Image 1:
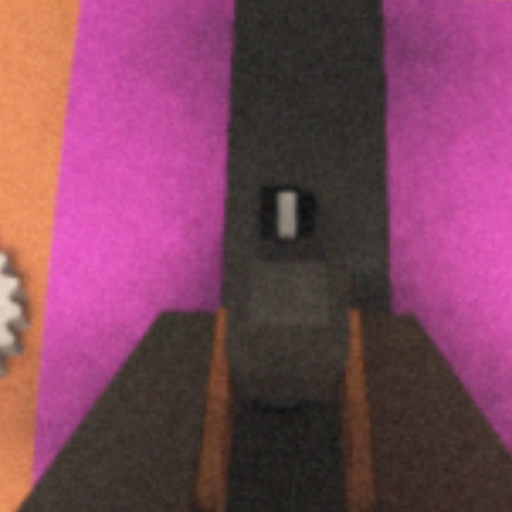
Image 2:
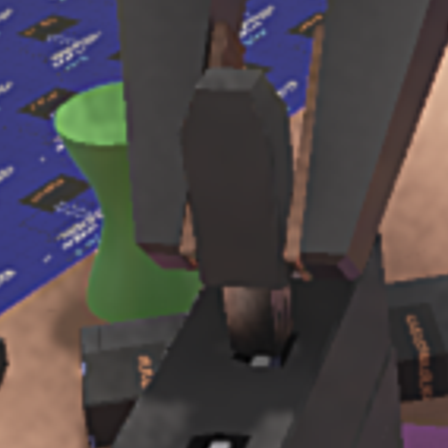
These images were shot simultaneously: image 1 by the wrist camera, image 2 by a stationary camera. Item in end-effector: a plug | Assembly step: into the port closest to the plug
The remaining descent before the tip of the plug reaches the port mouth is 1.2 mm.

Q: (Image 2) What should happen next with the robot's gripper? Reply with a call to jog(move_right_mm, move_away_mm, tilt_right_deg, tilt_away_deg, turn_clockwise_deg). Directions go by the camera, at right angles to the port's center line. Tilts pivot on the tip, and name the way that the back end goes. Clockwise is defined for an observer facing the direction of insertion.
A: jog(0.3, 0.1, 0, 0, 0)

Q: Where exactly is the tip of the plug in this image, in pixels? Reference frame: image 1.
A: [287, 378]

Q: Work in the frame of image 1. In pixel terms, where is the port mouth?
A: [285, 381]

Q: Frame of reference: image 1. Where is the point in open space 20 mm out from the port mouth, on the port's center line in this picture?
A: [285, 347]

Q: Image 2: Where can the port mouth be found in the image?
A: [264, 348]

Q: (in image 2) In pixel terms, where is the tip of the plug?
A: [261, 341]

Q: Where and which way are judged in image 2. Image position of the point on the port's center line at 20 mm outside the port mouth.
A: [249, 226]

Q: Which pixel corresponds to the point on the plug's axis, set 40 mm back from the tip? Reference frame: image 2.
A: [230, 89]

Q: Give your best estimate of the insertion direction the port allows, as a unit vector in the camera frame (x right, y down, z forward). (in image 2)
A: [0.10, 0.89, 0.45]

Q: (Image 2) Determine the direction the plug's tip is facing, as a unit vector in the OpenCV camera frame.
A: [0.10, 0.89, 0.44]

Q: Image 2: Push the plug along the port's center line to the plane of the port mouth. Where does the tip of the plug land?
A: [262, 348]

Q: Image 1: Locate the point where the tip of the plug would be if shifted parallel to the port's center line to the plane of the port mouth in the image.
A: [287, 380]
